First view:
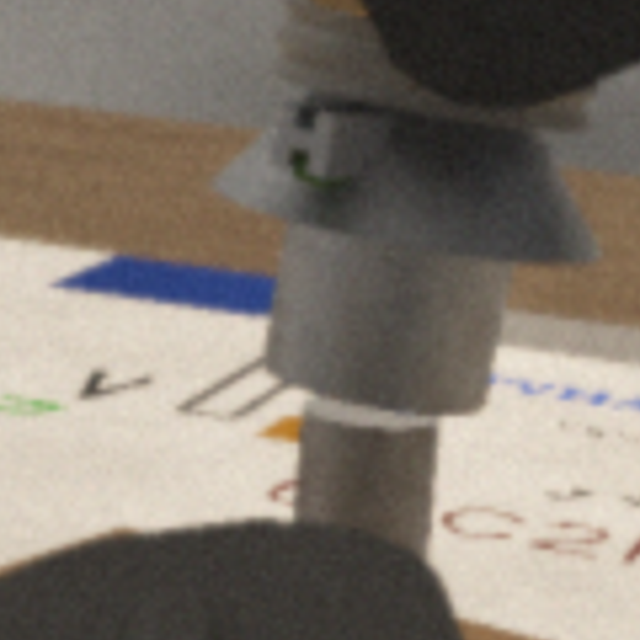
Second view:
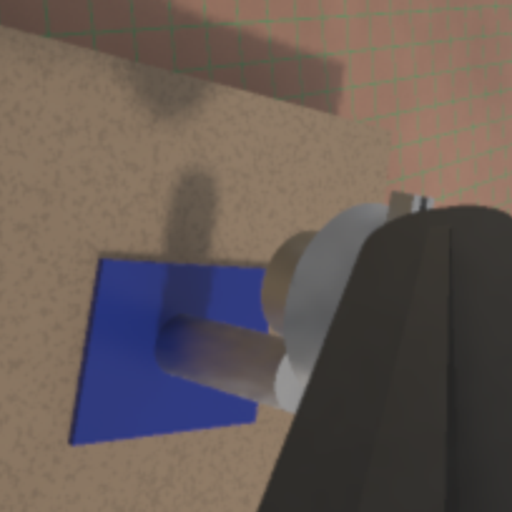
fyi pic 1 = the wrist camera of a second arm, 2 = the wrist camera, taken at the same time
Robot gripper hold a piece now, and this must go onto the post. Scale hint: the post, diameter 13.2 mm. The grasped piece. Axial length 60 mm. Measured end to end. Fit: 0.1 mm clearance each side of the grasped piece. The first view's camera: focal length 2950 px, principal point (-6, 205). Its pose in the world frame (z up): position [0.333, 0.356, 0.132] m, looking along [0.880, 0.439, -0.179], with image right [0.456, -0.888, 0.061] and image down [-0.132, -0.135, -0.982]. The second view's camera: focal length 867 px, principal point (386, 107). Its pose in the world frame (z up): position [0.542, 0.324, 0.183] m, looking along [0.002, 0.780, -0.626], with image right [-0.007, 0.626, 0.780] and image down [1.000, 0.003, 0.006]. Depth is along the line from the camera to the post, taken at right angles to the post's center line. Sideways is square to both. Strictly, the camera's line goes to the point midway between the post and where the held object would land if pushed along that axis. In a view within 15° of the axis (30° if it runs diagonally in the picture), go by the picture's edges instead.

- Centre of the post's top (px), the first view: (371, 410)
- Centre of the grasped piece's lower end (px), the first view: (372, 385)
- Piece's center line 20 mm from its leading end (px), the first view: (415, 163)
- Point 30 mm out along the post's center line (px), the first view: (398, 99)
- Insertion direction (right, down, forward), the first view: [-0.06, 0.98, 0.18]
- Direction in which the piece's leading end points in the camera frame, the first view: [-0.16, 0.97, 0.16]
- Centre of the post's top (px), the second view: (299, 377)
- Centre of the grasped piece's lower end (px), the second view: (303, 284)
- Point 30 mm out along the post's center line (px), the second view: (424, 412)
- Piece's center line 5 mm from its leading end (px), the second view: (321, 289)
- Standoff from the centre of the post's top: 7.4 mm
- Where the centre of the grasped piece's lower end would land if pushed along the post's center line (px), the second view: (274, 278)
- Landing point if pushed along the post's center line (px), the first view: (365, 467)
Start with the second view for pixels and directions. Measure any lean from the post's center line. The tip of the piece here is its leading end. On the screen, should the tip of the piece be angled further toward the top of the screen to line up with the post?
No
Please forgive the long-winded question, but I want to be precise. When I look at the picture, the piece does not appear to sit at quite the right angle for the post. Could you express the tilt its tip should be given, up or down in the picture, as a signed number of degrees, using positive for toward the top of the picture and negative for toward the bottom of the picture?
-5°
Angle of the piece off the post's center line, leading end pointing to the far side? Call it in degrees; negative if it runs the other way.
3
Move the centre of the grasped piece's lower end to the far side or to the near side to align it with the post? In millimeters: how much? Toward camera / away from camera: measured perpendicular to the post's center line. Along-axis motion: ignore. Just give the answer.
Far side, 13.4 mm
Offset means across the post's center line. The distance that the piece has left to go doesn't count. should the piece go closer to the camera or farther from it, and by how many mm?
farther from the camera, 13.4 mm
